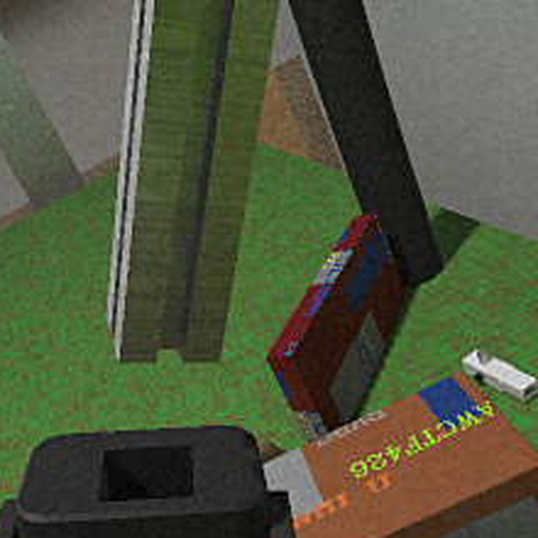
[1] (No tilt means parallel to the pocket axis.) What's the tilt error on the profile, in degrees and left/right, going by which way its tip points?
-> 9.3° left
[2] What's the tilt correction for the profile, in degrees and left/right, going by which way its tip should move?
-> 9.3° right
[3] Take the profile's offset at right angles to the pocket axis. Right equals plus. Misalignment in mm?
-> 5 mm
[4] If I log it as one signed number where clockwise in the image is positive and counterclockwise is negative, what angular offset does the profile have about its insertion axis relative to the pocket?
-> -10.8°
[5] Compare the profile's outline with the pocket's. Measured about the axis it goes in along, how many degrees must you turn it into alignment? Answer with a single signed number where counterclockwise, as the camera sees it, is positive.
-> -10.8 degrees
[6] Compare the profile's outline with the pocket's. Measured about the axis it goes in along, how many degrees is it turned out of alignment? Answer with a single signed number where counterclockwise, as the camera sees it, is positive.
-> +10.8 degrees
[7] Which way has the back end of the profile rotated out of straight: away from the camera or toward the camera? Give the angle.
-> Toward the camera, 5.3°
